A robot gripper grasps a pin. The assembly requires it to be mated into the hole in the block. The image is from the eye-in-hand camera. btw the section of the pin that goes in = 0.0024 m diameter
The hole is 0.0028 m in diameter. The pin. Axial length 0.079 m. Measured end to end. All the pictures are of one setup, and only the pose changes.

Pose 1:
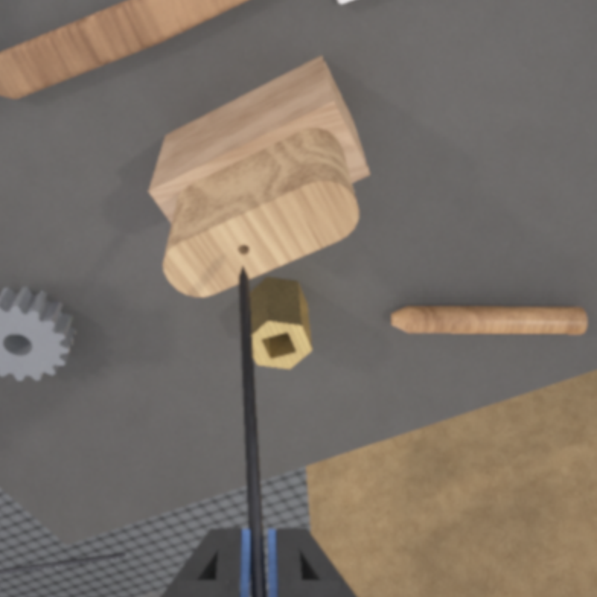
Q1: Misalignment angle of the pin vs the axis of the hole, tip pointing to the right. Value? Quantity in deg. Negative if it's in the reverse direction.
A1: -4
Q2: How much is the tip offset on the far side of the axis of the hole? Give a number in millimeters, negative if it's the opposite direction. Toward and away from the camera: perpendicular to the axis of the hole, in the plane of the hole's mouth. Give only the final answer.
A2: -2

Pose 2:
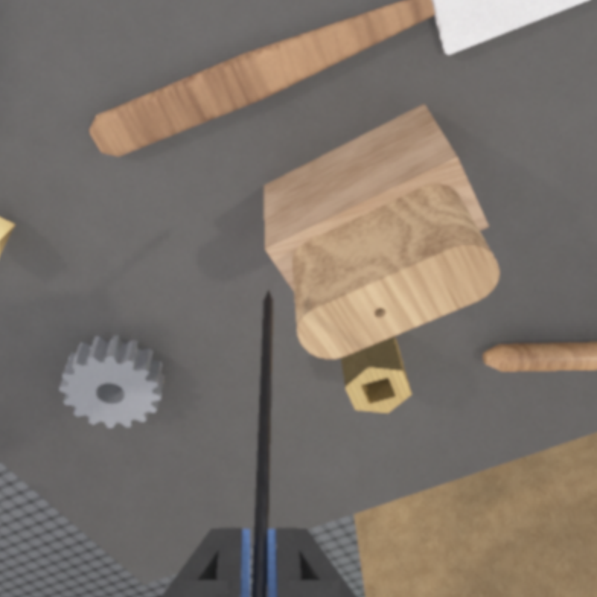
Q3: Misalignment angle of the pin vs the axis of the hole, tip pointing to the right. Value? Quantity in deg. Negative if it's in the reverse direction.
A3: 3
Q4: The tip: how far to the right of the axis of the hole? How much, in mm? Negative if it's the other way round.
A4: -24
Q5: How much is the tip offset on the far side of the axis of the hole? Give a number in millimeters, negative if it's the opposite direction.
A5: -11

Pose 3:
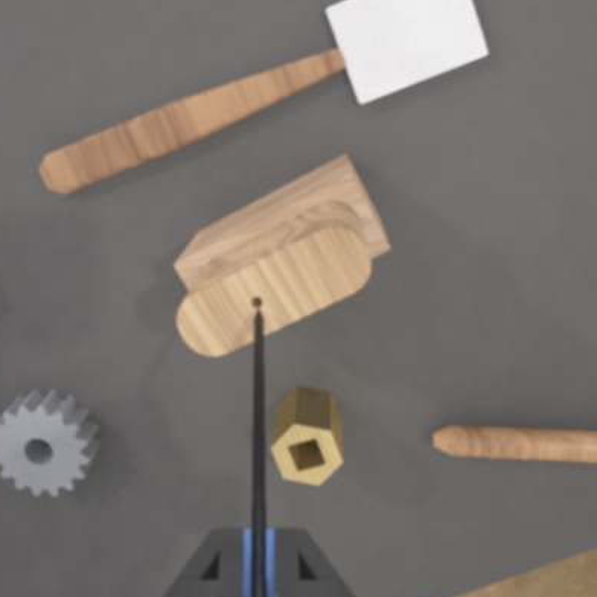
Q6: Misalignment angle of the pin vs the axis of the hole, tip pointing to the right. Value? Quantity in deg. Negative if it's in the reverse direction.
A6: -9
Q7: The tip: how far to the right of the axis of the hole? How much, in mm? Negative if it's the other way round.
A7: 1
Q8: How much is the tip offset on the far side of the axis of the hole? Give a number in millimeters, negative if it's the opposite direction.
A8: 1

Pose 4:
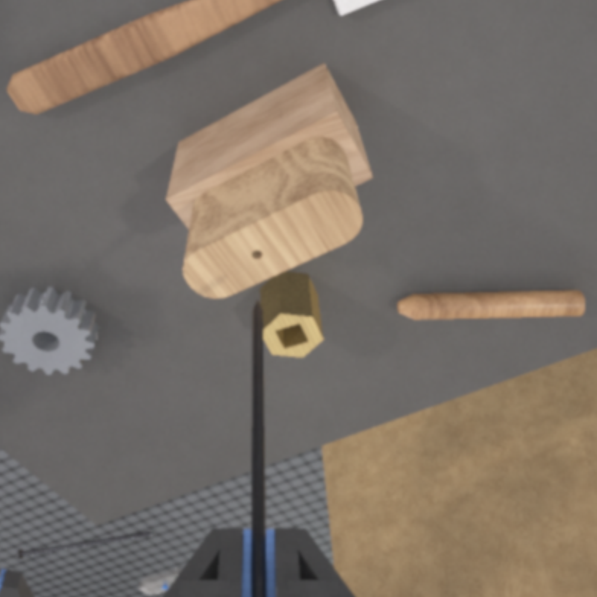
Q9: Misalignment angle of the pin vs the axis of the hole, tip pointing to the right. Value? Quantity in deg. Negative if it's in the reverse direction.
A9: 0
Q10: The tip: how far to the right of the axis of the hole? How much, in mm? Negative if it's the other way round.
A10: 0
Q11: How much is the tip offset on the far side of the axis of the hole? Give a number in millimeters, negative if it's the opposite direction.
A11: 0

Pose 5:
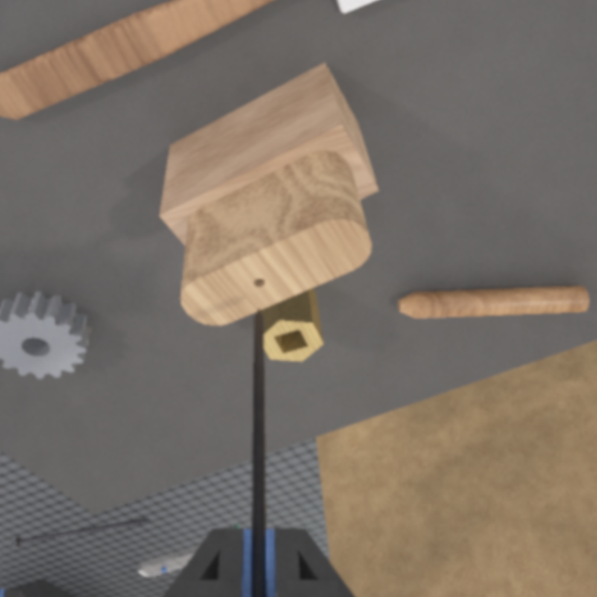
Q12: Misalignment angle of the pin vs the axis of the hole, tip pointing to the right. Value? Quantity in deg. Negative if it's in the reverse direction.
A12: 2
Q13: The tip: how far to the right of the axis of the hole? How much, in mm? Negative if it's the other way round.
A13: 0
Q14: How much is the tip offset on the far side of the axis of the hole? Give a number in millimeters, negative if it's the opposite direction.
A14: 2

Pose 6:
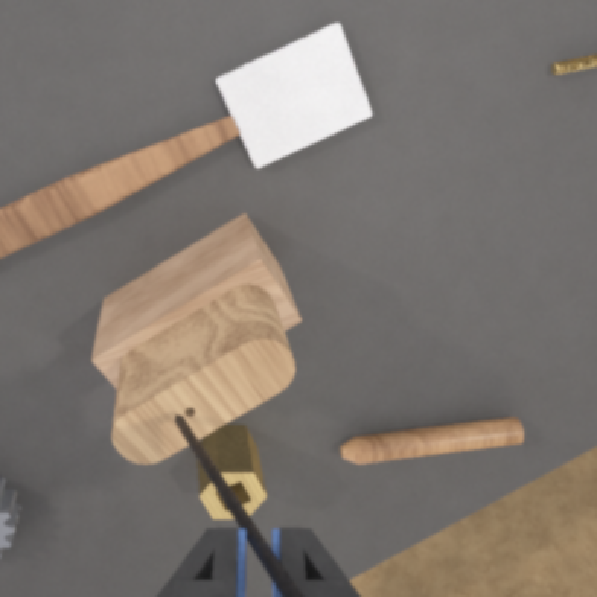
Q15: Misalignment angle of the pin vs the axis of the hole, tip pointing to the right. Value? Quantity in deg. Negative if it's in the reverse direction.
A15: -12
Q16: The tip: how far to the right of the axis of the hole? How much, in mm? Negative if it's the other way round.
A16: -3
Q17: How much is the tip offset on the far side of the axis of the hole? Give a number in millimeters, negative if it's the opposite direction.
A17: 0

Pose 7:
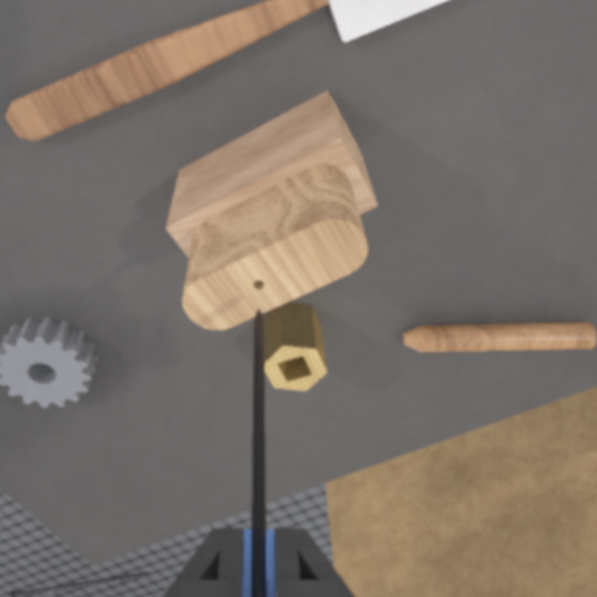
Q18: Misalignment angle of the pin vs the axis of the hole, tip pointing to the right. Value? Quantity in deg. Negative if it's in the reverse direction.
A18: 0
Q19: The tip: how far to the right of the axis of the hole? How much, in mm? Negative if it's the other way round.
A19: 0
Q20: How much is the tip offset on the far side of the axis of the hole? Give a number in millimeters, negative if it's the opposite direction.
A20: 0
